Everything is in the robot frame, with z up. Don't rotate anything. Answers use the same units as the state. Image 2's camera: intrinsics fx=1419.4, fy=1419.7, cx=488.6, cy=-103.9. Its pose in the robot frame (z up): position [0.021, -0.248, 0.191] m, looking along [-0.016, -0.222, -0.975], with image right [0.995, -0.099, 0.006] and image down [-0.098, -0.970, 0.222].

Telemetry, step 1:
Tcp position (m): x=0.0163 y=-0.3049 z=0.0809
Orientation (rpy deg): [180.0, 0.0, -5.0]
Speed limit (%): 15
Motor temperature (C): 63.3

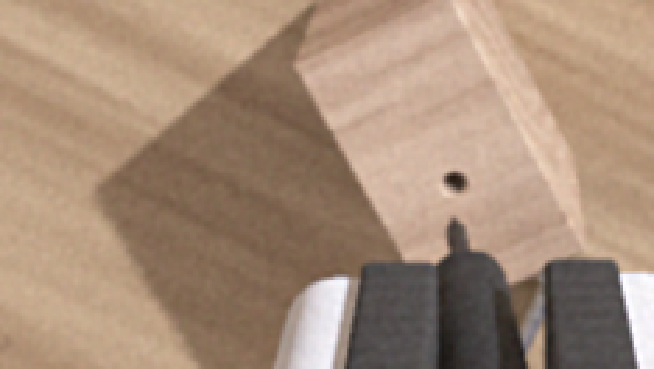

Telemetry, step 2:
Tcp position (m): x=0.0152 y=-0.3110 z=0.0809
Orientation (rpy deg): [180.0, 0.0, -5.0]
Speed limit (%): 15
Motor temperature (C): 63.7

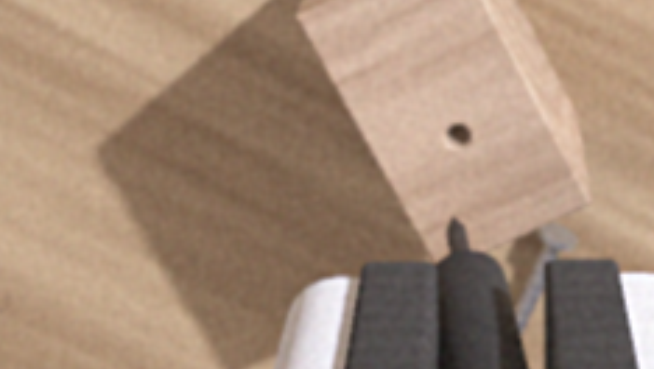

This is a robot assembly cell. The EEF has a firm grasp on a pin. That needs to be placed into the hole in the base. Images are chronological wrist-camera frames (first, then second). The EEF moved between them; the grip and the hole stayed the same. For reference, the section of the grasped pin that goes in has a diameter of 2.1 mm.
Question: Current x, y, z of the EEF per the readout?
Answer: x=0.0152 y=-0.3110 z=0.0809
